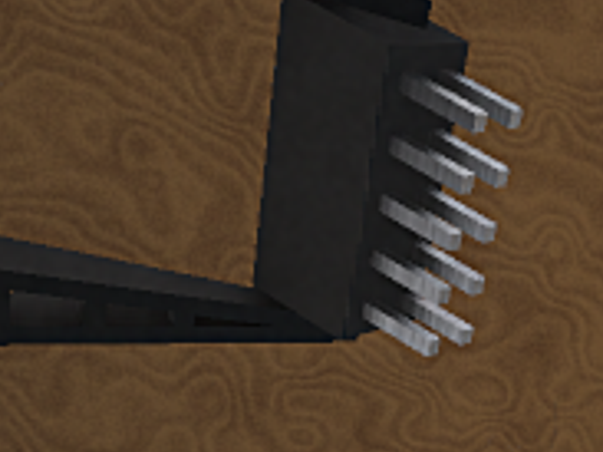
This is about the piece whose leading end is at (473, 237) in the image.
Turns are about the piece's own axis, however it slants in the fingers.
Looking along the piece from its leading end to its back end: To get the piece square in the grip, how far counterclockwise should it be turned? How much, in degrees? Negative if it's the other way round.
-5
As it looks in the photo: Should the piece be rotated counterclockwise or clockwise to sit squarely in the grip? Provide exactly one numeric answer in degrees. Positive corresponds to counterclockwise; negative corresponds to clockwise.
-5
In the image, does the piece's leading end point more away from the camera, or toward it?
Toward
